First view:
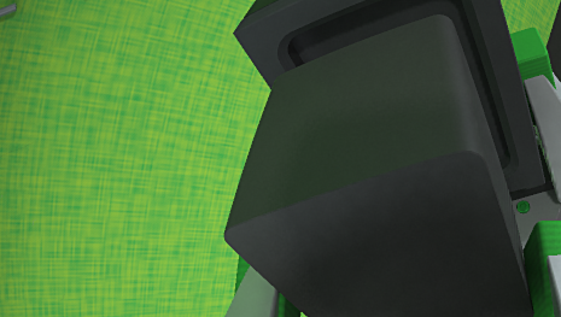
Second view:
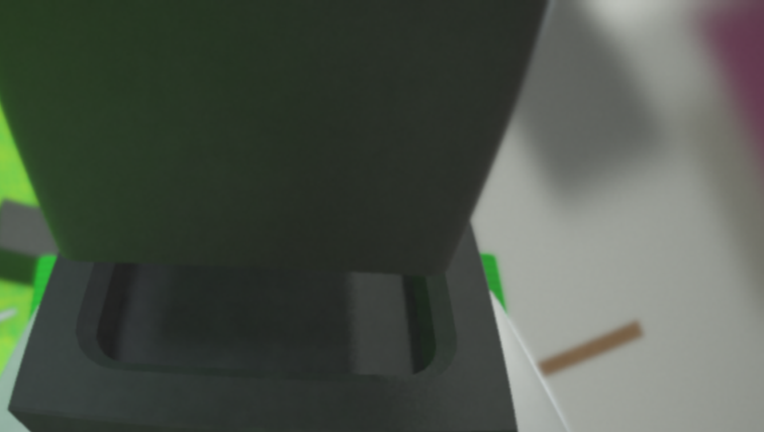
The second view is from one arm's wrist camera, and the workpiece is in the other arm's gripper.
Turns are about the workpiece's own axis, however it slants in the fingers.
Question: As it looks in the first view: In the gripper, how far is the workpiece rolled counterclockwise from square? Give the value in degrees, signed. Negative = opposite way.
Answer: 20
